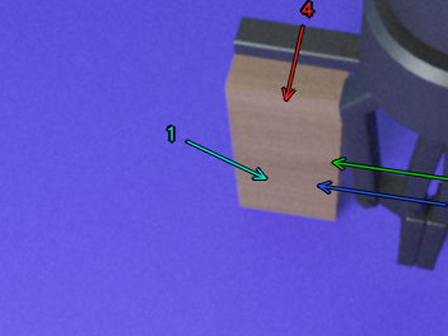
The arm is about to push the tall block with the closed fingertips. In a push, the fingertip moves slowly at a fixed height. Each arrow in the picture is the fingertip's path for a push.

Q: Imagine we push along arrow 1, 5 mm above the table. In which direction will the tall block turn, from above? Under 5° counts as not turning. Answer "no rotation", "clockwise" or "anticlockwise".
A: no rotation
